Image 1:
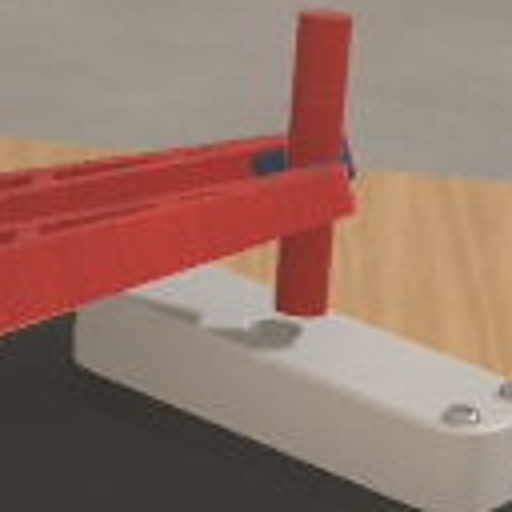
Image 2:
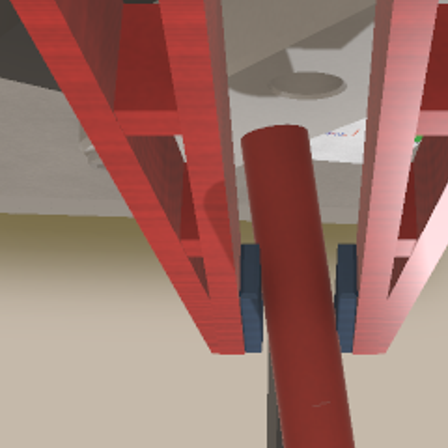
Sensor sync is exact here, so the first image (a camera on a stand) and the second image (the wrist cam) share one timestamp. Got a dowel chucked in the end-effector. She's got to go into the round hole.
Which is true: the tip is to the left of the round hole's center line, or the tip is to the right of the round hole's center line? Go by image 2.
left

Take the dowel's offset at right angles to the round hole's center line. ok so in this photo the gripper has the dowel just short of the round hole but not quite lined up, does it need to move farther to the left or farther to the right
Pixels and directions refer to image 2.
farther to the right
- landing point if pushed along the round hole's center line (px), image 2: [274, 97]
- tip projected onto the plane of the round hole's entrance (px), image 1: [297, 339]
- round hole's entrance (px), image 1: [272, 327]
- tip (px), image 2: [274, 136]
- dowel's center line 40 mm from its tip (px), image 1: [320, 73]

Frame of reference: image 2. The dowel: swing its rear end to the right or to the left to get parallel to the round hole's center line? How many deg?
left, 8.2°

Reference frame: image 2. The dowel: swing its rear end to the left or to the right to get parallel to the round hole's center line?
left
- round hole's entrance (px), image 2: [307, 86]
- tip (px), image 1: [300, 310]
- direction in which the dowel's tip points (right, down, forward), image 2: [-0.14, -0.98, 0.11]

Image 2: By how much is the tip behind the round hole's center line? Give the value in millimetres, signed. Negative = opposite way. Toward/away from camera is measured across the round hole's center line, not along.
+4

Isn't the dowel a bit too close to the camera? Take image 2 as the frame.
No
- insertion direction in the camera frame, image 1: [-0.11, 0.90, 0.43]
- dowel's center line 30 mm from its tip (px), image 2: [306, 360]
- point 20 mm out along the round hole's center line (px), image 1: [282, 217]

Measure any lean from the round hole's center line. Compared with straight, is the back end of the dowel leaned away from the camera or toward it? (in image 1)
Away from the camera
